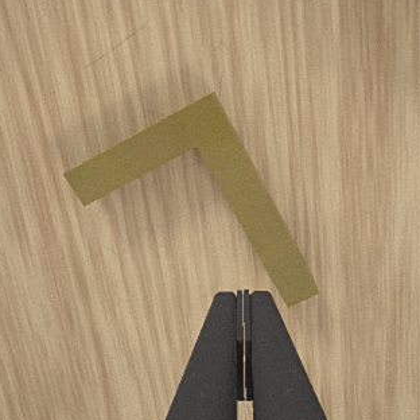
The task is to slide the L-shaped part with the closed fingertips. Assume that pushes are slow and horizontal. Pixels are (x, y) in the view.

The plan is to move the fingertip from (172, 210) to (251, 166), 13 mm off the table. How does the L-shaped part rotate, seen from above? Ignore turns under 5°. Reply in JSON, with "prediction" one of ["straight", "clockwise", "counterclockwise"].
{"prediction": "straight"}

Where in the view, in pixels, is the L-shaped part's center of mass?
(211, 186)
